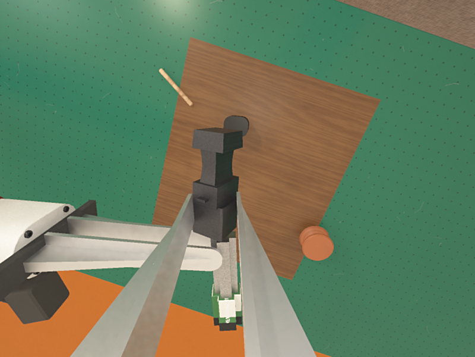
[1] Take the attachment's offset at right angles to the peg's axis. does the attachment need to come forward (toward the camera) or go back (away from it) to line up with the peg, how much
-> back, 2.6 mm
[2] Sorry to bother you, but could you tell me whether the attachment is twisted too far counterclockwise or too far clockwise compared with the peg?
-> Clockwise
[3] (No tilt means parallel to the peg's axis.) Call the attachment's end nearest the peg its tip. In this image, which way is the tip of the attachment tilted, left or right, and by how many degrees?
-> Left, 6 degrees
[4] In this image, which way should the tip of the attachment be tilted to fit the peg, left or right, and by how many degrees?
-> Right, 6 degrees
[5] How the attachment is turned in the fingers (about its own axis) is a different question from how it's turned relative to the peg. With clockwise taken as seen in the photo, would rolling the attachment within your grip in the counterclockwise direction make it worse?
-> No
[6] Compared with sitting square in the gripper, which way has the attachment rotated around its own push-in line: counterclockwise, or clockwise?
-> It has rotated clockwise, by 29 degrees.
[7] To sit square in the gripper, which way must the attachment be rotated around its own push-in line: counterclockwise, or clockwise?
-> It must be rotated counterclockwise, by 29 degrees.
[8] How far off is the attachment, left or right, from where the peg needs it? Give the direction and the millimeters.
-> 5.5 mm left
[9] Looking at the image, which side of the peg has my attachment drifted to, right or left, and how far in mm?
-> Left, 5.5 mm
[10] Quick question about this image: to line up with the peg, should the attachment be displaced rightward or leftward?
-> It should be displaced rightward.
